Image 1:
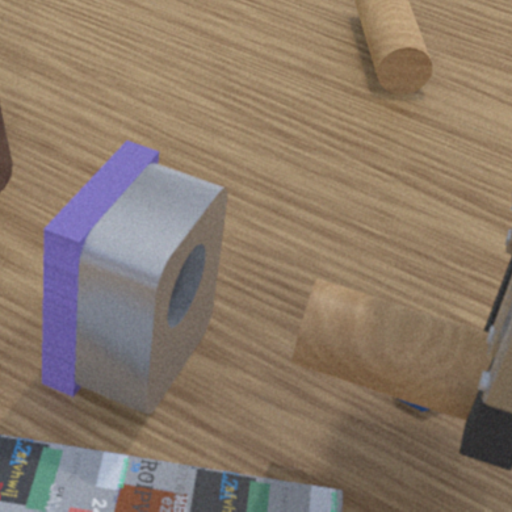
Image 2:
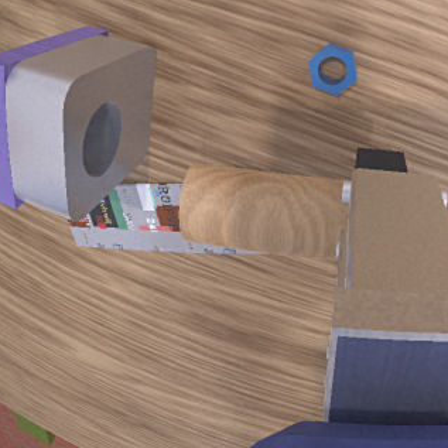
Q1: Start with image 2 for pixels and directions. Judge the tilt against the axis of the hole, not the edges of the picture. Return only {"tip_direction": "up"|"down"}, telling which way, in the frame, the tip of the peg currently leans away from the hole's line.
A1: {"tip_direction": "down"}
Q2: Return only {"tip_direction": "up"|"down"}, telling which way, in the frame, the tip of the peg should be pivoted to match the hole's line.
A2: {"tip_direction": "up"}
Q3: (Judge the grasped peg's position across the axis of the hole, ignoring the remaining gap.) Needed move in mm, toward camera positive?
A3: -5 mm
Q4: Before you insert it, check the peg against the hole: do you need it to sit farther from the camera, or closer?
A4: Farther
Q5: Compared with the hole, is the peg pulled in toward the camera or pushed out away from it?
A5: Pulled in
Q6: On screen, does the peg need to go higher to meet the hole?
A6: Yes
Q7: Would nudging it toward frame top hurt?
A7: No
